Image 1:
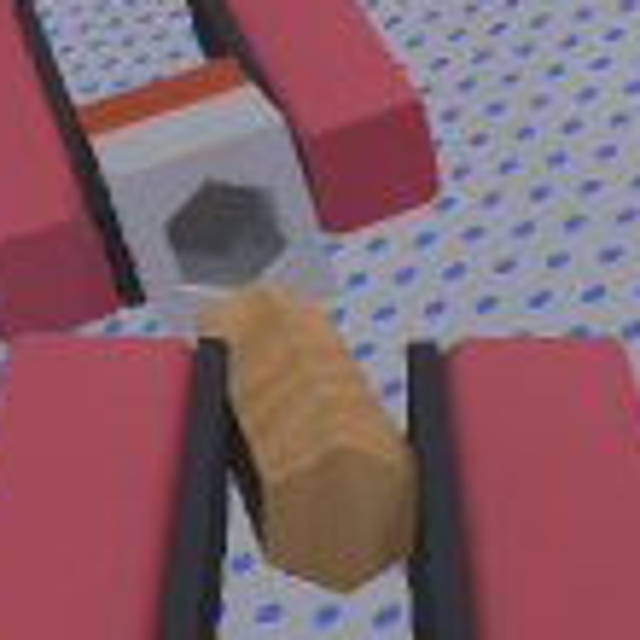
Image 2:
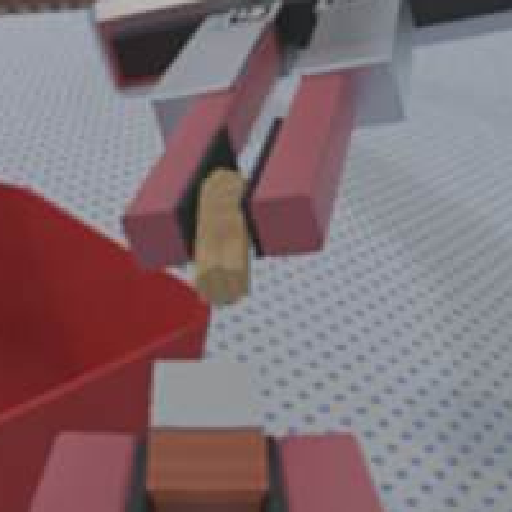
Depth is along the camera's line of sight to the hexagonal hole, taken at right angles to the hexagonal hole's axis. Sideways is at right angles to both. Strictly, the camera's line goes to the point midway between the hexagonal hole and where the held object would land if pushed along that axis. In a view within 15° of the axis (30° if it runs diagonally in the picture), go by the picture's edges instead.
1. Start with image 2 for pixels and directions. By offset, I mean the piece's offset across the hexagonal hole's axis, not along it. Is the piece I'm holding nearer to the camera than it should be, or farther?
It's nearer than it should be.

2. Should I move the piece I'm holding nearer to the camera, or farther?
I should move it farther.

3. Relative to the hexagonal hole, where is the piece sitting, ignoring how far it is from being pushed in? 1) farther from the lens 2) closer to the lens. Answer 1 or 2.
2

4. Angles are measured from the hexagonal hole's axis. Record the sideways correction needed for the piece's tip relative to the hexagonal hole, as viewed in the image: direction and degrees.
Right, 2.5°

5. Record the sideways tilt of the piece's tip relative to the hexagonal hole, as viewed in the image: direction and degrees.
Left, 2.5°

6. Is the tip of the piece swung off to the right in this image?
No.

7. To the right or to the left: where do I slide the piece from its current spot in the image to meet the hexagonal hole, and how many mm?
To the left, 2.4 mm

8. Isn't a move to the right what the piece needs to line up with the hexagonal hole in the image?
No

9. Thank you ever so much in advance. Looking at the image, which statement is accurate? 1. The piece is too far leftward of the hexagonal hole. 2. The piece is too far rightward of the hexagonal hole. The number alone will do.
2

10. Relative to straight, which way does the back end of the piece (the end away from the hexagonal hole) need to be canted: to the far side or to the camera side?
Far side

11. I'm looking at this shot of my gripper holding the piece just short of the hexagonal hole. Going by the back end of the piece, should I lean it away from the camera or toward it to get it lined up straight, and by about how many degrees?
Away from the camera, 2.2°
